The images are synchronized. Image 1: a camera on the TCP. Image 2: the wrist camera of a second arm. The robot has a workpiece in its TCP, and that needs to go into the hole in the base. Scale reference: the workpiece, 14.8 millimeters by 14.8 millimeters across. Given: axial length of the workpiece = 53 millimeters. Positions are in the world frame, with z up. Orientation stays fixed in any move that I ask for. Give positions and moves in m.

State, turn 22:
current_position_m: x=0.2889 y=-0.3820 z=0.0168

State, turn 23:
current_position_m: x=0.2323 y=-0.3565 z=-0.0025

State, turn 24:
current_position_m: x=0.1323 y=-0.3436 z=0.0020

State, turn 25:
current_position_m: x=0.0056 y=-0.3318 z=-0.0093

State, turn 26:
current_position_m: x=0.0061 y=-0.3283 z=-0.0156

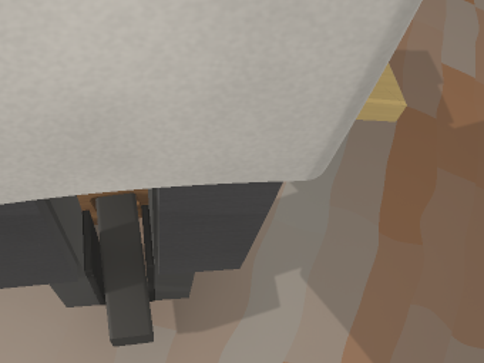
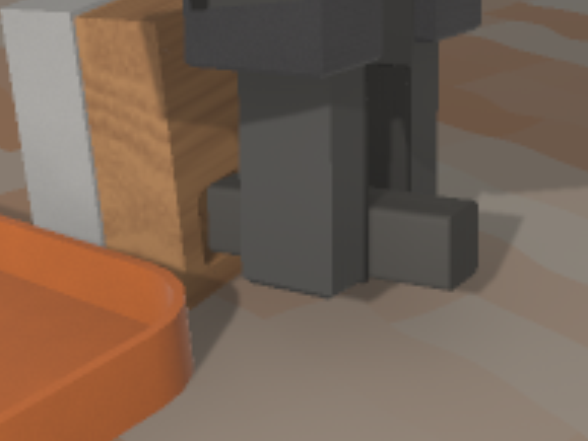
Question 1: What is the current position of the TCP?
x=0.0061 y=-0.3283 z=-0.0156

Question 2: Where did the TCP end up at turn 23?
x=0.2323 y=-0.3565 z=-0.0025
